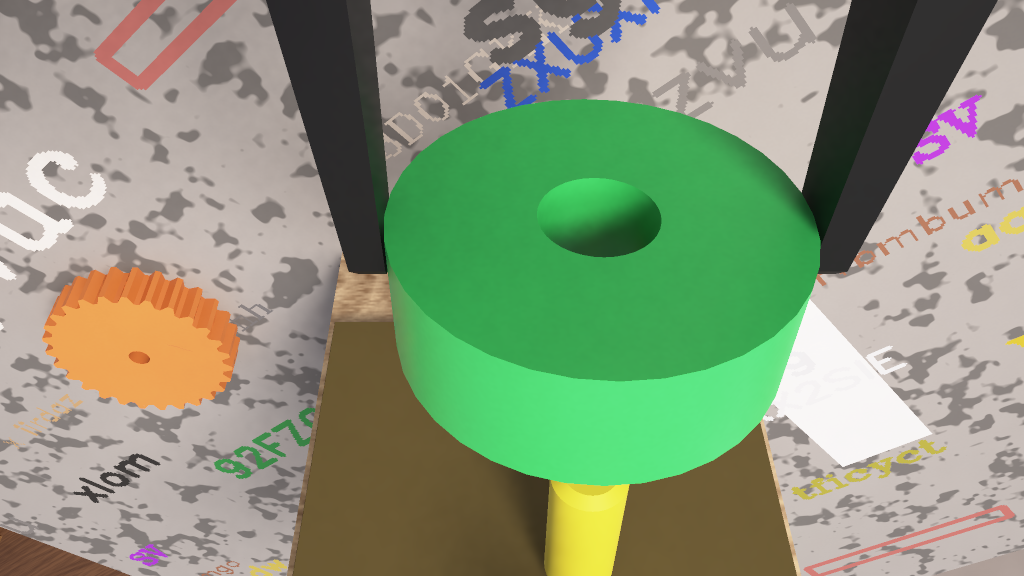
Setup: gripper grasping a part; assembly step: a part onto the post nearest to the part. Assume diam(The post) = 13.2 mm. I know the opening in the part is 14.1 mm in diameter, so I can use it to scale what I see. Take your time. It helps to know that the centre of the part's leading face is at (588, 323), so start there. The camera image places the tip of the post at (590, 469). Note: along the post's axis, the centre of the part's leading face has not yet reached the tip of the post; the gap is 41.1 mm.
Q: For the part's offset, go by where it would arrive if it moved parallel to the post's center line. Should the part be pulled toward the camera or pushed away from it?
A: pushed
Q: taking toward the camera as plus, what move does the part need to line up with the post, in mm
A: -4.0 mm
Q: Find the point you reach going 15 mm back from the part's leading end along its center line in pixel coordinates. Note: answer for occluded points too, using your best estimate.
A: (597, 233)
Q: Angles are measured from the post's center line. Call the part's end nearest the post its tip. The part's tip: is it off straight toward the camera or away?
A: Toward, by 3°.
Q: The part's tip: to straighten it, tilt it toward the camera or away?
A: Away, by 3°.
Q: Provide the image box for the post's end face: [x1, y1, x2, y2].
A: [561, 445, 619, 495]
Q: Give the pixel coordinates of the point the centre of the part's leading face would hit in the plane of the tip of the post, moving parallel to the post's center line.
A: (570, 488)
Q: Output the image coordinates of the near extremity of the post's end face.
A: (587, 495)
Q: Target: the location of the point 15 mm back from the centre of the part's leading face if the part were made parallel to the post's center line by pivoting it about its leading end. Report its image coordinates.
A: (596, 238)
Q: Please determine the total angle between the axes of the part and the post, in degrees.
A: 3°
